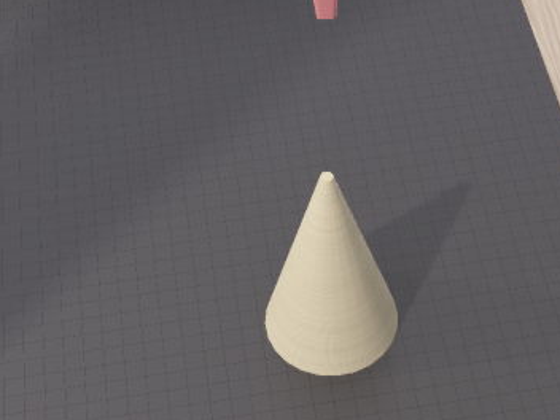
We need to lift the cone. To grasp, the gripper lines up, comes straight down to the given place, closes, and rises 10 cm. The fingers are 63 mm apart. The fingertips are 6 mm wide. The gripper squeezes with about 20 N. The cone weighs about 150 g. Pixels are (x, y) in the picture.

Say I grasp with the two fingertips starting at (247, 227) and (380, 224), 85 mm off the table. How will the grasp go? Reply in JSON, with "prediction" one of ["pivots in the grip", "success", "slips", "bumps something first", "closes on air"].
{"prediction": "success"}
